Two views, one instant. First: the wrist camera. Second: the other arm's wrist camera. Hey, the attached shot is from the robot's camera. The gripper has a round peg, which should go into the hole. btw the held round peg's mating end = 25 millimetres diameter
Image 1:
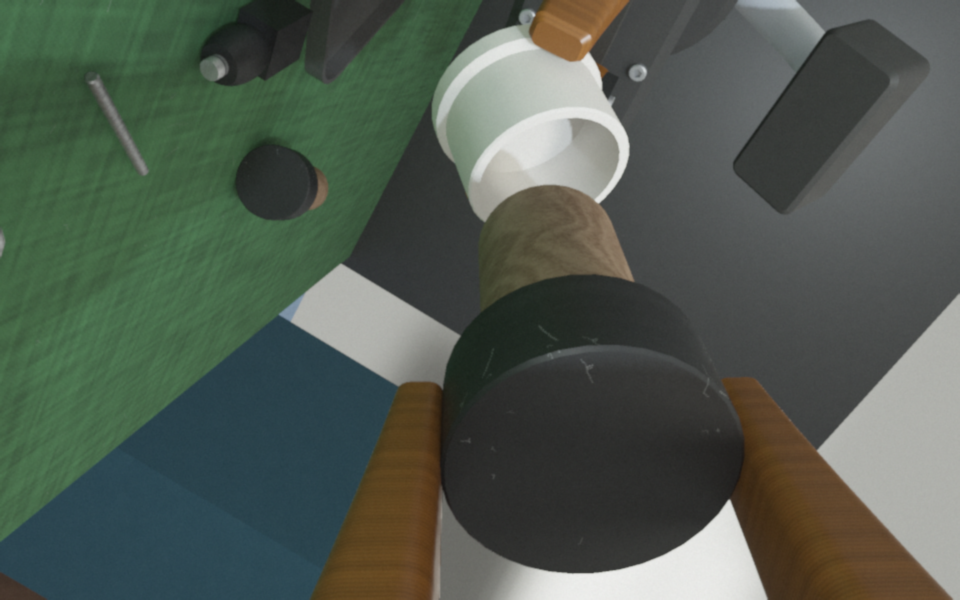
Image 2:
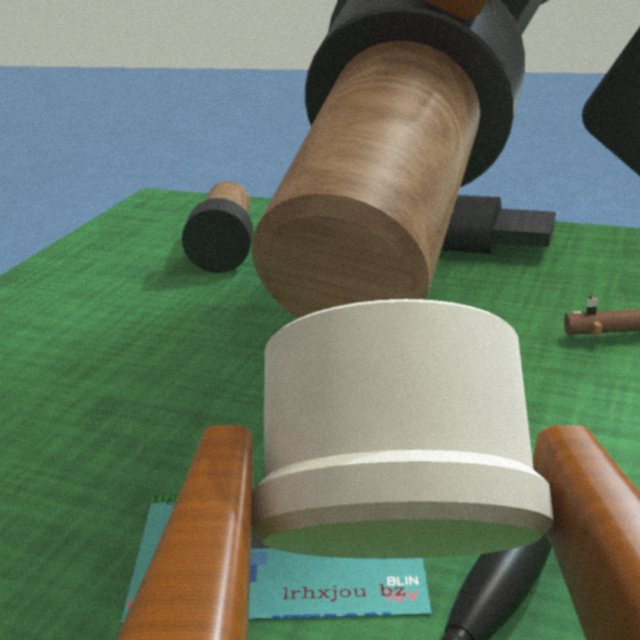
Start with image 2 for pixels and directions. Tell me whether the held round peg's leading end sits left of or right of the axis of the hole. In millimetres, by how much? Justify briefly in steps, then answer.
Tip at [333, 279], hole at [389, 349]
Gap along the axis ≈ 11.0 mm
Pushed straight in, it lands at [336, 355]
Its miss has a component of 53.4 px left
Scale that way ≈ 7.83 px/mm
Offset = 53.4 / 7.83 = 6.8 mm
So: Left, 6.8 mm
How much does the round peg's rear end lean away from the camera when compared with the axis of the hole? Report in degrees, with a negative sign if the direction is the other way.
23
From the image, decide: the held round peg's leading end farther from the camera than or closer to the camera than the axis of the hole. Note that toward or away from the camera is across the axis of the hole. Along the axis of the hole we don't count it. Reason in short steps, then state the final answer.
Image 2: tip at [333, 279], hole at [389, 349]
Image 1: tip at [545, 243], hole at [550, 176]
Let g be the gap along the axis, d the offset away from image 2's camera, and s the offset to the right in image 2
s ≈ -6.8 mm
In image 2 it looks 9.8 mm out along the axis: 0.94 g - 0.35 d - 0.01 s = 9.8
In image 1 it looks -5.9 mm across the axis (right is positive): -0.7 d + 0.71 s = -5.9
Solving: g = 10.9 mm, d = 1.5 mm
So: Farther
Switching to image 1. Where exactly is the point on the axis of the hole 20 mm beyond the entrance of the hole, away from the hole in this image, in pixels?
[587, 256]
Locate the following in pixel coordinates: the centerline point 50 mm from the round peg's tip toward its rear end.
[580, 416]
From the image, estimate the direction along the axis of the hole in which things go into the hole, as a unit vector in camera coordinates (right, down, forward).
[-0.28, -0.79, 0.55]
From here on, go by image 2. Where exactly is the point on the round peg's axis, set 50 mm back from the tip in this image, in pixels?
[412, 92]
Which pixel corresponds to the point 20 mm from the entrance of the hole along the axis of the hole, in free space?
[381, 212]
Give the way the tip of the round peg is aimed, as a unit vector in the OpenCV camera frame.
[-0.32, 0.69, -0.65]
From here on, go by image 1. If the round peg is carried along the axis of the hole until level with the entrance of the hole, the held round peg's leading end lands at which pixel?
[527, 201]
